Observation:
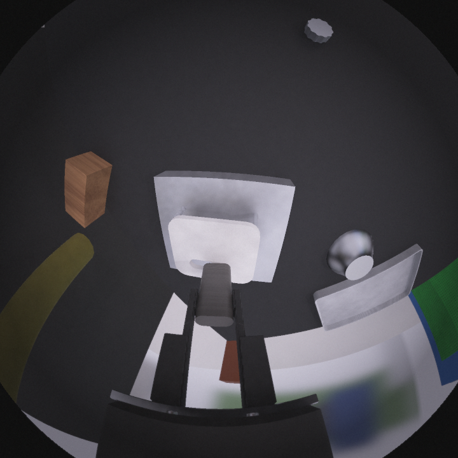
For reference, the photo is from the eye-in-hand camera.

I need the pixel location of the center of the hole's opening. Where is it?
[202, 265]

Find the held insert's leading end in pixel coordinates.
[216, 268]

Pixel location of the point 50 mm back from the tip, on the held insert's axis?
[214, 304]

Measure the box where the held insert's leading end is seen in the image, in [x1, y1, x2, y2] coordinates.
[203, 262, 230, 273]

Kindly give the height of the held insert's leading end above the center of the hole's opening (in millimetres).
2.9 mm

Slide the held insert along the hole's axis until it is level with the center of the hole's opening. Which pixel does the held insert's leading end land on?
[217, 266]

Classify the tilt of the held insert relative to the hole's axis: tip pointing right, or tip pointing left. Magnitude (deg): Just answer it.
left, 7°

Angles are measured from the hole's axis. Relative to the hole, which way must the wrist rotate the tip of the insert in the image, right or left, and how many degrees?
Right, 7 degrees

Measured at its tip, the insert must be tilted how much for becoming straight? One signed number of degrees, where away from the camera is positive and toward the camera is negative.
-10°

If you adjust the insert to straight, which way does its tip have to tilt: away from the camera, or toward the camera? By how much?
Toward the camera, 10 degrees

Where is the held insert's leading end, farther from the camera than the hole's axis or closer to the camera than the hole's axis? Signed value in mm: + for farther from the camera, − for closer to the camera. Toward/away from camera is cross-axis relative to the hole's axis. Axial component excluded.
-6.0

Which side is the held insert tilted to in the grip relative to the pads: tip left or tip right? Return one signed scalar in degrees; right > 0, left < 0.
1

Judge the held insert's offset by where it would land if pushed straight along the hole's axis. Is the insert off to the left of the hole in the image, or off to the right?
It's off to the right.

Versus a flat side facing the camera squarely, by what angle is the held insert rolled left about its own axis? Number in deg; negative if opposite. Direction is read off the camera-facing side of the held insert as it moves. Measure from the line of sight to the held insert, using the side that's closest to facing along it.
2

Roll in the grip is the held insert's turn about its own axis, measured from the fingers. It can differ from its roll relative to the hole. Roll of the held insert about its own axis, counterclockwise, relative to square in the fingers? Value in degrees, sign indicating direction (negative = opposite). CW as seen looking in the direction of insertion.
0
